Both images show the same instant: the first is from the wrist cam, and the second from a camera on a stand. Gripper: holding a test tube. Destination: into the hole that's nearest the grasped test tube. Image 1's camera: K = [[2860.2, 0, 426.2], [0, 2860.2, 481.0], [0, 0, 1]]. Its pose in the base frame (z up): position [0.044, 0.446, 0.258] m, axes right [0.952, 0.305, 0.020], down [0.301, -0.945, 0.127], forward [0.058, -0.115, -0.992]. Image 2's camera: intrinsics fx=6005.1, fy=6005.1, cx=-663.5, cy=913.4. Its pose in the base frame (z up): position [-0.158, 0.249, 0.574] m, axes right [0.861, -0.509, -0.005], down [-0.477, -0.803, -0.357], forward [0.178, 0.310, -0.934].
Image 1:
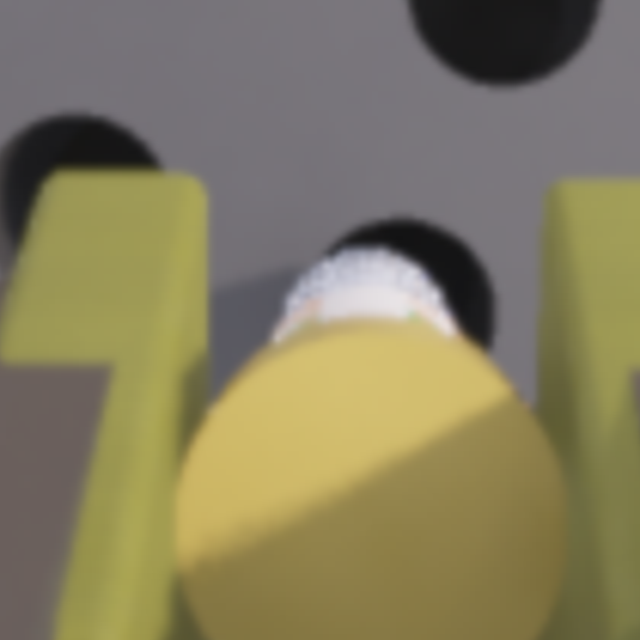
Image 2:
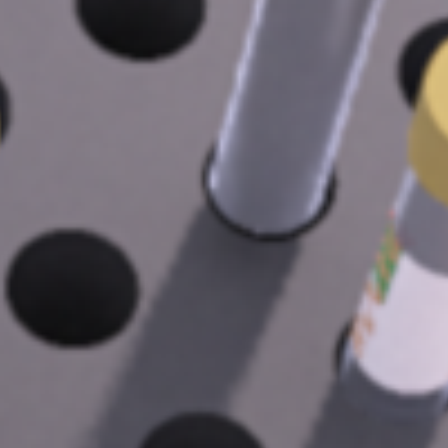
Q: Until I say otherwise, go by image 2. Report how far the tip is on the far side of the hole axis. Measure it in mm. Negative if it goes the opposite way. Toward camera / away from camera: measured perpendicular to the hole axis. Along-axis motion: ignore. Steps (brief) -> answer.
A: Tip at (265, 188), hole at (269, 181)
Gap along the axis ≈ 3.1 mm
Pushed straight in, it lands at (261, 203)
Its miss has a component of 23.6 px toward the camera
Scale that way ≈ 9.44 px/mm
Offset = 23.6 / 9.44 = 2.5 mm
Answer: -2.5

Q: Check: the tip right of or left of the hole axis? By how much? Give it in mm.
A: left, 0.1 mm
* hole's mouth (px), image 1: (400, 314)
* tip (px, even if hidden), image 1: (364, 331)
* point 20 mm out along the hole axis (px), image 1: (404, 338)
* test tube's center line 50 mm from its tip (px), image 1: (367, 404)
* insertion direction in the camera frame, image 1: [-0.02, -0.13, 0.99]
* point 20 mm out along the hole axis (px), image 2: (300, 77)
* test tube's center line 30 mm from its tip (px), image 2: (311, 26)
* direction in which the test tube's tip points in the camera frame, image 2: [0.01, 0.36, 0.93]
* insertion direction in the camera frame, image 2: [0.00, 0.36, 0.93]
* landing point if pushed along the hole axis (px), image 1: (364, 328)
